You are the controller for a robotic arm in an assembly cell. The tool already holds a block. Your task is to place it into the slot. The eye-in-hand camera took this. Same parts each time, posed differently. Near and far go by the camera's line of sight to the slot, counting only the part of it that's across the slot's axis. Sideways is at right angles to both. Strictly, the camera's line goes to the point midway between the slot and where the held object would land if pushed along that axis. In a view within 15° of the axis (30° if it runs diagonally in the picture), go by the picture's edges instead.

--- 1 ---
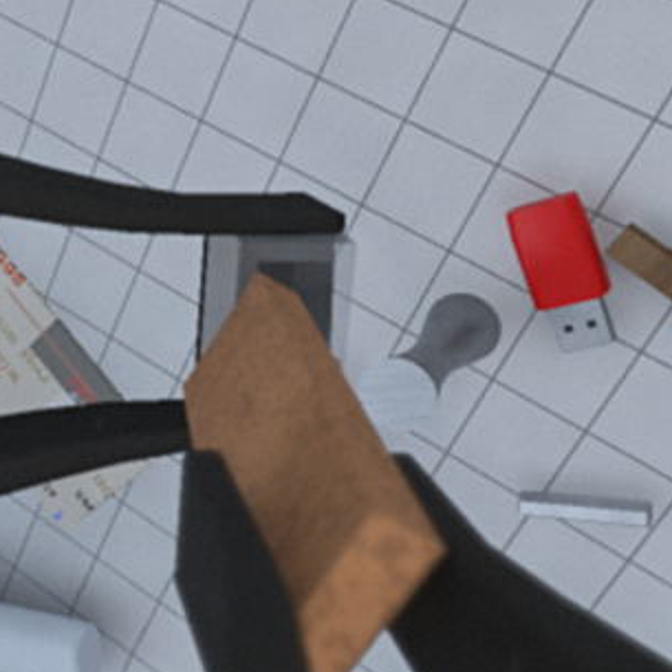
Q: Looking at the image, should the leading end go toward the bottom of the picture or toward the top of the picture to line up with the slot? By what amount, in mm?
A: 2 mm down
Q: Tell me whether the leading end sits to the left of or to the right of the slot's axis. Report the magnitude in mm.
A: 7 mm left
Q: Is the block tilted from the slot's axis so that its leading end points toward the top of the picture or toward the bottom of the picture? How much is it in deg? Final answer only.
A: 0°

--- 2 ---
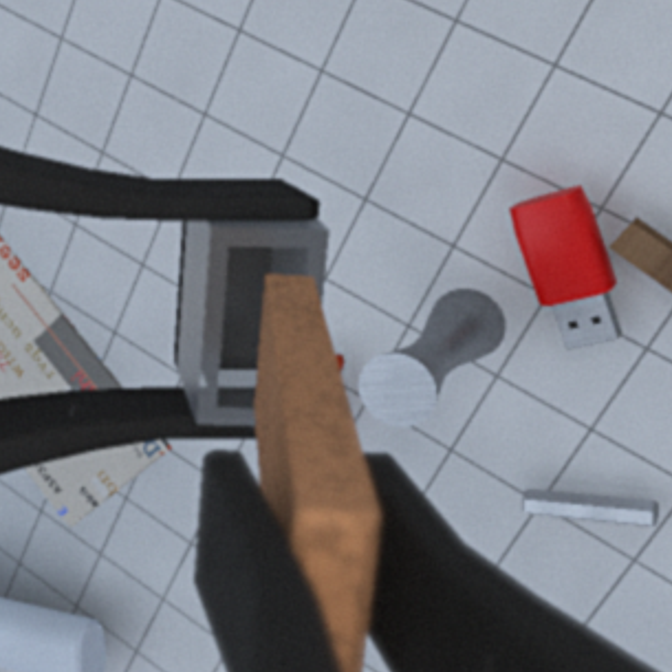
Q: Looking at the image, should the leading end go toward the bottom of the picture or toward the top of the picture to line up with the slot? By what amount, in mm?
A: 0 mm
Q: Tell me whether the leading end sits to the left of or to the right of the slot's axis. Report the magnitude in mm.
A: 2 mm right
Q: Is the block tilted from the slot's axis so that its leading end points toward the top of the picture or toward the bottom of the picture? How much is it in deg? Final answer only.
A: 0°

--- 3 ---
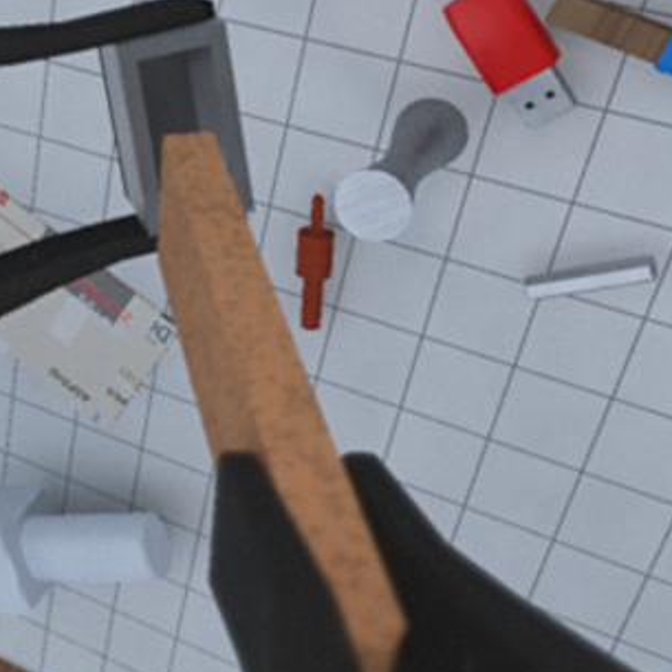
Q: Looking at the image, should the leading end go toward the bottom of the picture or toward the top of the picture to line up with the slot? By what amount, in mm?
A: 4 mm up
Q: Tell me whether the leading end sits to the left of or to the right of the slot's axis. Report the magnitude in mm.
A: 4 mm left
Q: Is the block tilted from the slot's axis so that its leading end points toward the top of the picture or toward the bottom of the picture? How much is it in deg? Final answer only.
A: 20° up

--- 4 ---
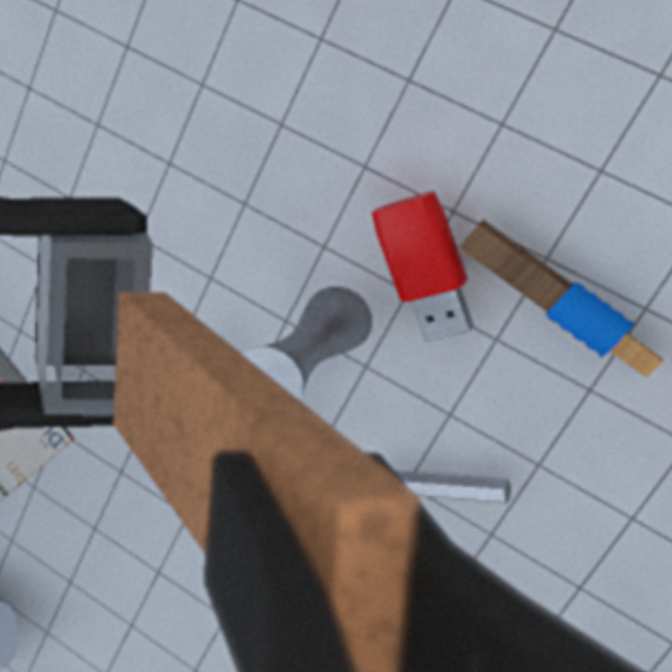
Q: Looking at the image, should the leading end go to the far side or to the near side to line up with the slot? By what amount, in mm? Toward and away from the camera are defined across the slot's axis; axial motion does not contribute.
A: 3 mm to the far side
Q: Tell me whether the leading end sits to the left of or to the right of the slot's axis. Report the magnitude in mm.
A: 3 mm right
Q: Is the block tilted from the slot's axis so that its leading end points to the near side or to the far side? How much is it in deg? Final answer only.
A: 1° to the far side

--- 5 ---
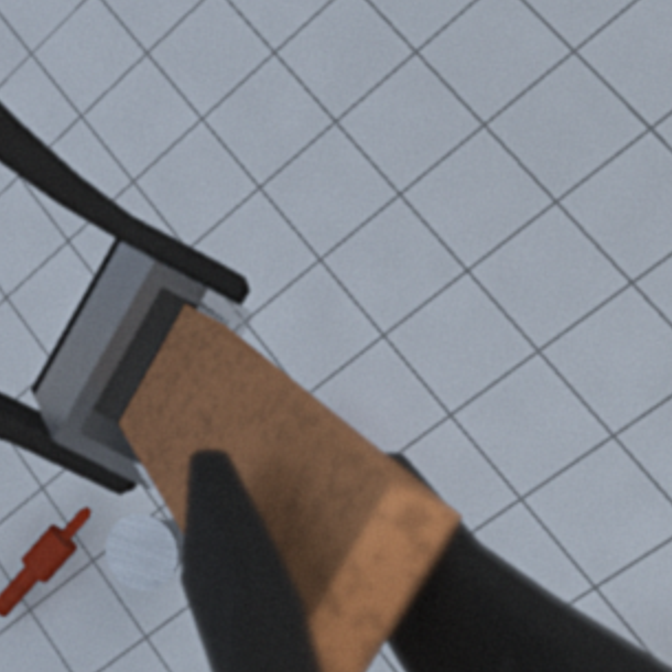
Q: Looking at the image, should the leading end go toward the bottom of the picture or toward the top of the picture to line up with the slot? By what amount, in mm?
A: 1 mm down
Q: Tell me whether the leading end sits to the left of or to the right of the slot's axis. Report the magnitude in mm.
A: 2 mm right
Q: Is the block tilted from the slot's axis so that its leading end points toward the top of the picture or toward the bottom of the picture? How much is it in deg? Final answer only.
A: 0°

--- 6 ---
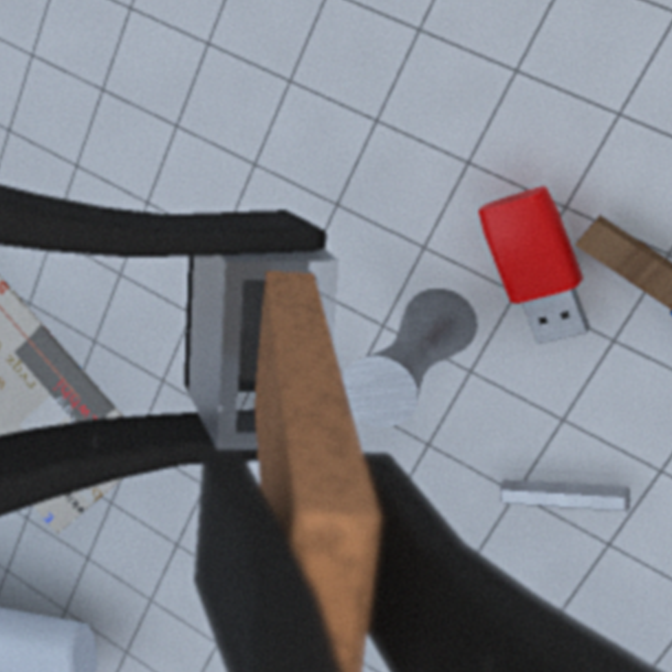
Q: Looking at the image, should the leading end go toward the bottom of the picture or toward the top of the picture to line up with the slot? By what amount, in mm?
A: 5 mm down
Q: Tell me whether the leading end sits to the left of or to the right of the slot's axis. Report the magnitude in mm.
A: 2 mm left
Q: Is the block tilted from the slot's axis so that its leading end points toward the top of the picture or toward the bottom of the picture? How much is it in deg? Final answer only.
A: 0°

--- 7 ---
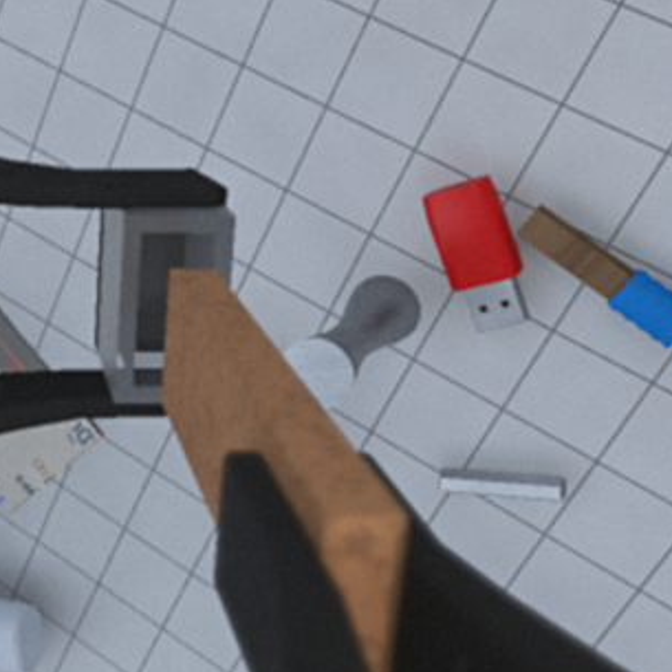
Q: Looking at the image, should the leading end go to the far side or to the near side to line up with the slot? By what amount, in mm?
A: 0 mm
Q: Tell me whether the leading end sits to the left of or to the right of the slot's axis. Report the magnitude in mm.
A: 0 mm
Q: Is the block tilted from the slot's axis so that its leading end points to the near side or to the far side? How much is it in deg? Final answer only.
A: 0°

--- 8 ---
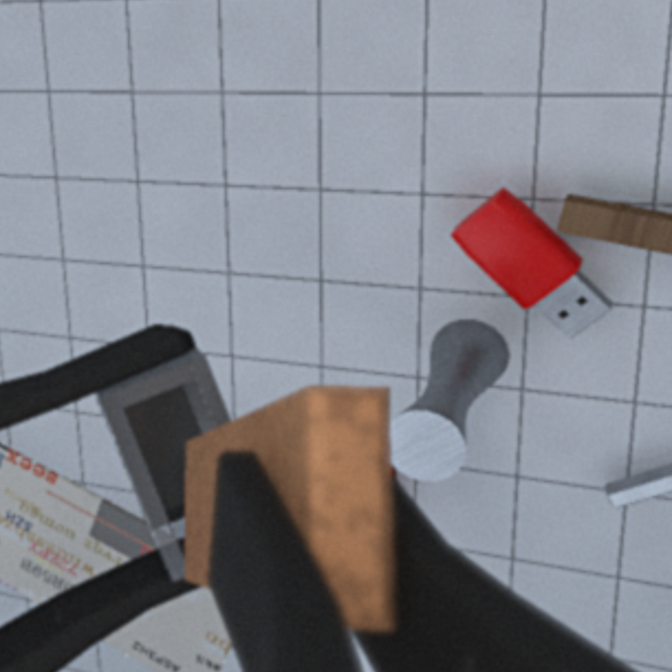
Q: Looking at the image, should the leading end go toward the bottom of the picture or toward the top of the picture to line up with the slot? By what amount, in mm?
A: 5 mm up
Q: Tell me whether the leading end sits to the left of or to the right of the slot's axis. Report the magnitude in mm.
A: 2 mm right
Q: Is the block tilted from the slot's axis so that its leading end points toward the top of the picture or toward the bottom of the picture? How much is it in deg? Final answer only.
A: 15° down
